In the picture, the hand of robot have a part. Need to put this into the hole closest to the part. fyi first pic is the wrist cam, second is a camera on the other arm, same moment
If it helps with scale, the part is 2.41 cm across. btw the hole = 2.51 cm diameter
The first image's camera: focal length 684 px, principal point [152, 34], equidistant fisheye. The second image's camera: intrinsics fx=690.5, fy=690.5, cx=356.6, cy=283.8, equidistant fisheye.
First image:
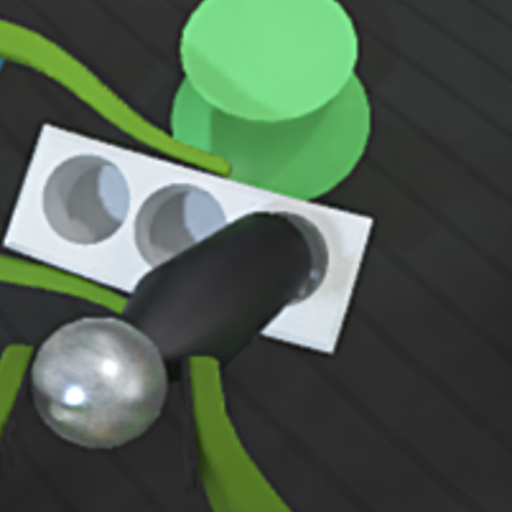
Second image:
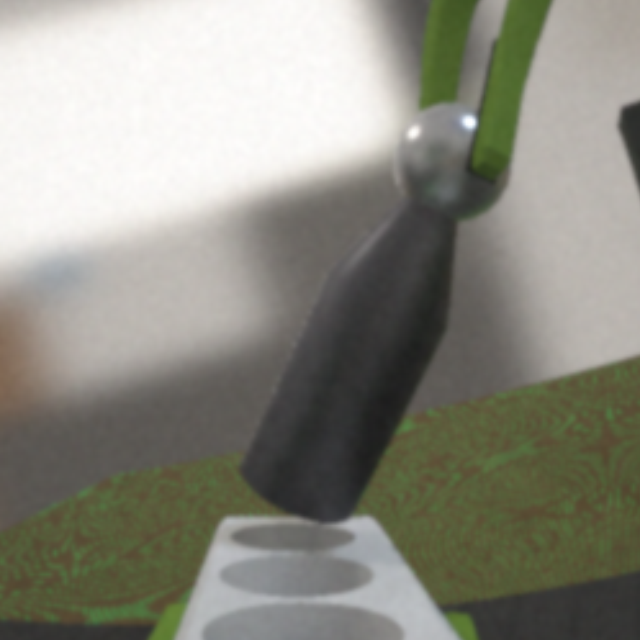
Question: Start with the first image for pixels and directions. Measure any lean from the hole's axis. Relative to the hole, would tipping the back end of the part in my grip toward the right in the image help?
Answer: Yes

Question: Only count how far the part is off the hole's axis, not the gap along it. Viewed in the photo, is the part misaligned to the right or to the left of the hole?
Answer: Left

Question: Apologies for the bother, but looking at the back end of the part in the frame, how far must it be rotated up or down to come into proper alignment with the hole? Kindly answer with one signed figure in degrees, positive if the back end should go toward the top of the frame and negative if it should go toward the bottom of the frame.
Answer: +17.2°

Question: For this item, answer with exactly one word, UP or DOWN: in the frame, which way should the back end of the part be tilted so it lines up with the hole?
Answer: UP

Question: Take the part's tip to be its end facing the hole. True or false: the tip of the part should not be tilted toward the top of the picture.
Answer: True
